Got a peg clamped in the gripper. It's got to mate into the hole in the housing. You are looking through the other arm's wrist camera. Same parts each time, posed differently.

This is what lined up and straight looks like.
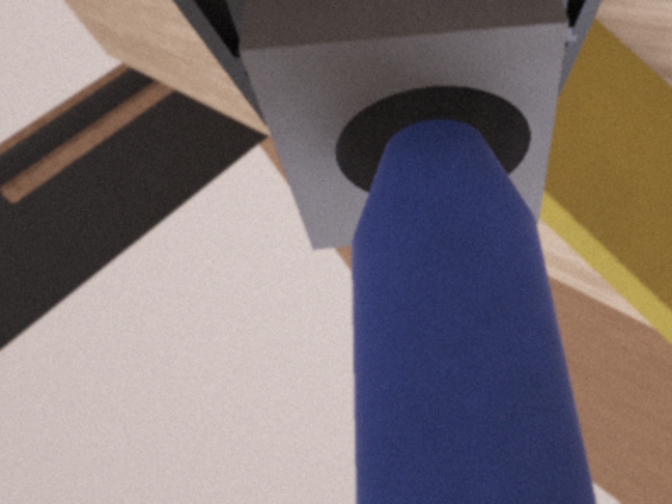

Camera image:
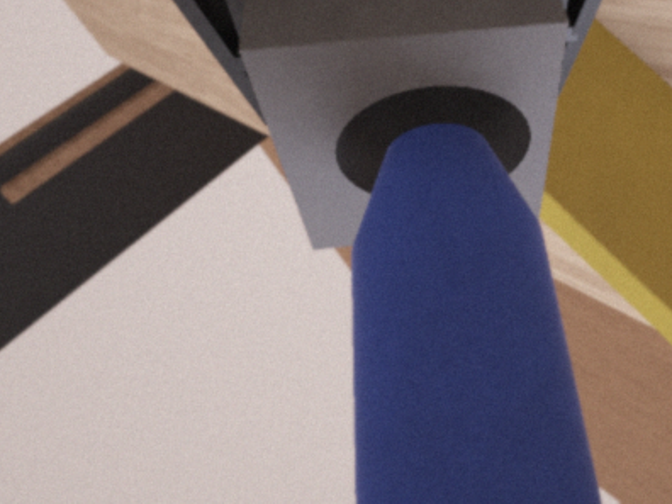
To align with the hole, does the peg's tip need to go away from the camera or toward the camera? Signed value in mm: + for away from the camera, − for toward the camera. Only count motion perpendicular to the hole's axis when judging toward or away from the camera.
2.2
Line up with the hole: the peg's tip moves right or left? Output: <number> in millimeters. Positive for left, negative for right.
0.3
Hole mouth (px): [435, 150]

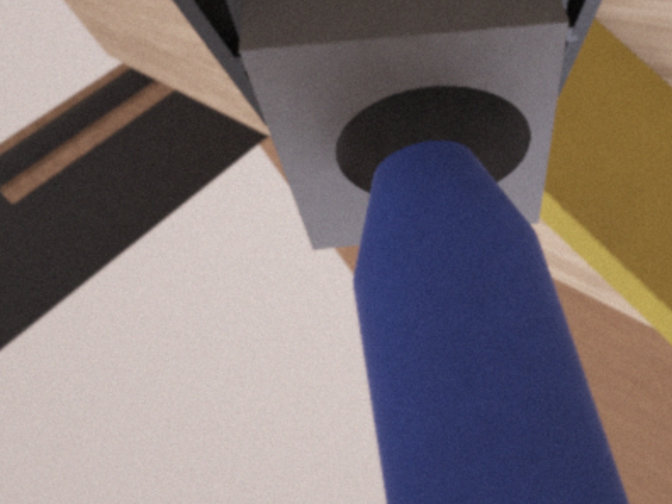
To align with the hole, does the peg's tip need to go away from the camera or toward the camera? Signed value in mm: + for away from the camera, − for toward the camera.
0.2
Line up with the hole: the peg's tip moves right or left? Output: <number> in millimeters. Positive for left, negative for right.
-2.1
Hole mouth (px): [435, 150]

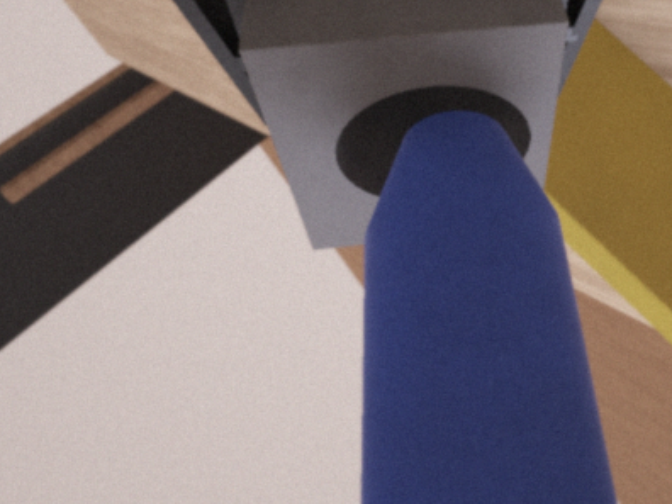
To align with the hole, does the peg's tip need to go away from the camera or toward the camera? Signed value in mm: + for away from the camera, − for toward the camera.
4.6
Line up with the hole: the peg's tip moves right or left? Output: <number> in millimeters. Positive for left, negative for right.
3.4
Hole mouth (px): [435, 150]

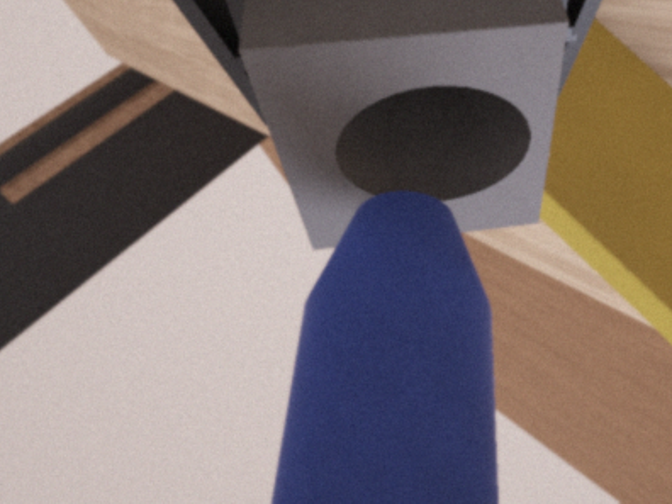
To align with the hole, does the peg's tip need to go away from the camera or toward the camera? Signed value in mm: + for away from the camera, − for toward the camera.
-9.0
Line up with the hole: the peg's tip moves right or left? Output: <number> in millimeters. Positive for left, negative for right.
-6.4
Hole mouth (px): [435, 150]

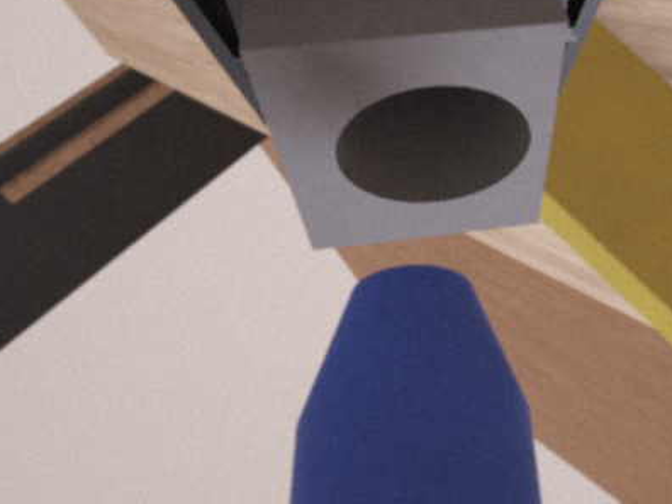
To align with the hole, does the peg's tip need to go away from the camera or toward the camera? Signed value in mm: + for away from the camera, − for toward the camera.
3.7
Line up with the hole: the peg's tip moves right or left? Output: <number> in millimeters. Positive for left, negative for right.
-5.7
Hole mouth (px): [435, 150]

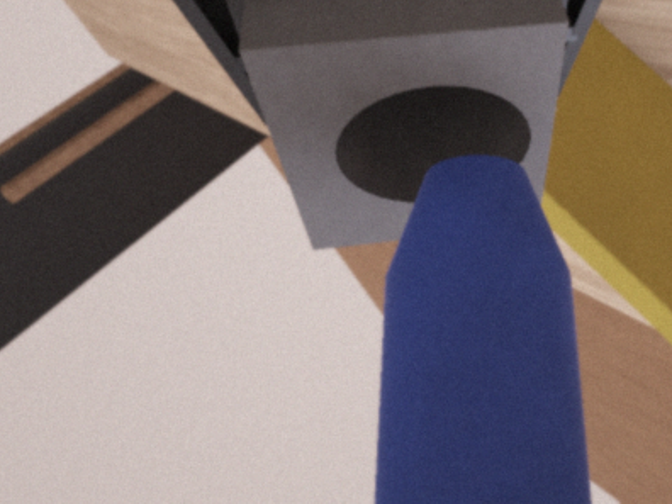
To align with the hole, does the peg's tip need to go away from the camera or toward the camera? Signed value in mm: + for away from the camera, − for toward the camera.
-1.9
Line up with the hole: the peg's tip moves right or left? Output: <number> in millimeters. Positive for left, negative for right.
6.4
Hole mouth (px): [435, 150]
